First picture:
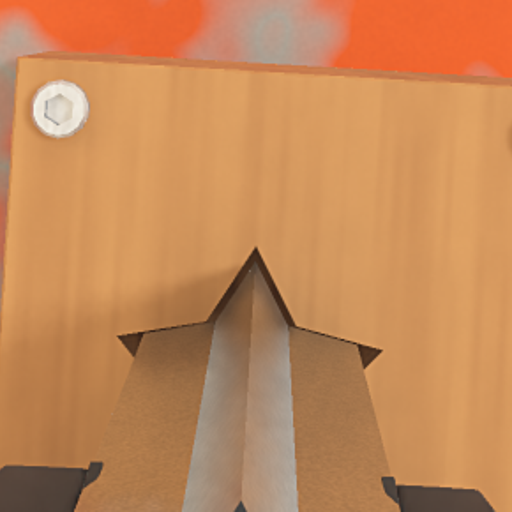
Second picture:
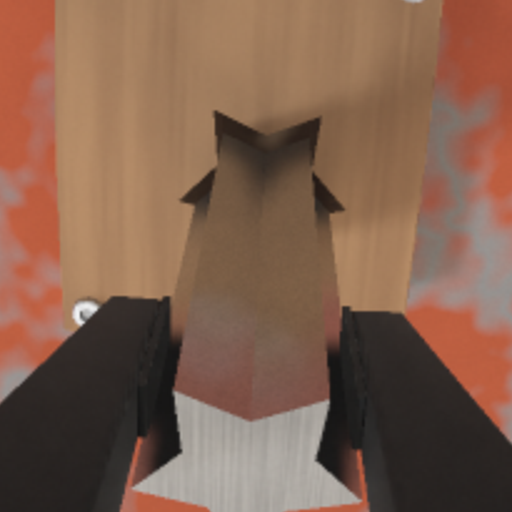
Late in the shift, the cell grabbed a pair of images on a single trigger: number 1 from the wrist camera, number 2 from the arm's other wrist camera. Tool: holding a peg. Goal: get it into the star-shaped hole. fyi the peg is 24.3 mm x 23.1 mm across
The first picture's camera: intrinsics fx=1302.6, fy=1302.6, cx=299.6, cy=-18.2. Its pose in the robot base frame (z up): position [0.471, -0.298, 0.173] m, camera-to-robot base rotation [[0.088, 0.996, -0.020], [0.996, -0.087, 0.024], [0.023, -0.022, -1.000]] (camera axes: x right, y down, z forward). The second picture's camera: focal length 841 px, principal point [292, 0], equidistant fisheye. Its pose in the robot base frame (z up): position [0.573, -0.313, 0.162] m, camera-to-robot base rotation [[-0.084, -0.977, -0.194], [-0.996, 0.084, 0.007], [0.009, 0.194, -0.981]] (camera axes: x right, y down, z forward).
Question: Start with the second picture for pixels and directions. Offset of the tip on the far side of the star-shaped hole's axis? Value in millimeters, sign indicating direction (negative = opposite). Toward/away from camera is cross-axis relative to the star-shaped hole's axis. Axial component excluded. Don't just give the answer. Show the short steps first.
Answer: The second picture: tip at [263, 189], star-shaped hole at [263, 181]
The first picture: tip at [248, 373], star-shaped hole at [247, 386]
Let g be the gap along the axis, d the offset away from the second picture's camera, and s the offset to the right in the second picture
s ≈ 0.0 mm
In the second picture it looks 1.4 mm out along the axis: 0.4 g + 0.92 d = 1.4
In the first picture it looks -1.4 mm out along the axis: 0.28 g - 0.96 d = -1.4
Solving: g = 0.1 mm, d = 1.5 mm
Answer: 1.5
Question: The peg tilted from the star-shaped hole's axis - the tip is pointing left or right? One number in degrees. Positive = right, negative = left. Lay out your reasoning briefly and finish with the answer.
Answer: Tip at [263, 189]
50 mm back along its center line: [254, 350]
If it were straight, that would be at [254, 350]
The difference has a component of 0.0 px left
At about 8.06 px/mm, that's 0.0 / 8.06 = 0.0 mm
Its back end leans asin(0.0 / 50) = 0° that way
Answer: 0
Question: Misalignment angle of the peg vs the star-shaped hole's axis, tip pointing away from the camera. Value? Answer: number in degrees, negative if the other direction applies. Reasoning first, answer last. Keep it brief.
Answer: Tip at [263, 189]
50 mm back along its center line: [254, 350]
If it were straight, that would be at [254, 350]
The difference has a component of 0.0 px towards the camera
At about 6.44 px/mm, that's 0.0 / 6.44 = 0.0 mm
Its back end leans asin(0.0 / 50) = 0° that way
Answer: 0
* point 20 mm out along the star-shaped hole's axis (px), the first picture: [243, 445]
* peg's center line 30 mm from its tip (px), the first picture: [243, 466]
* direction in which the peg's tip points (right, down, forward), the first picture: [-0.02, 0.02, 1.00]
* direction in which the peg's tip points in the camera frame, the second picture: [-0.01, -0.19, 0.98]
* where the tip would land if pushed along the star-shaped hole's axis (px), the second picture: [263, 189]
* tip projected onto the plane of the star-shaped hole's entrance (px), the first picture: [248, 373]
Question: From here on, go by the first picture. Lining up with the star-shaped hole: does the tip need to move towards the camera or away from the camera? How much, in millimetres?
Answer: away, 1.5 mm
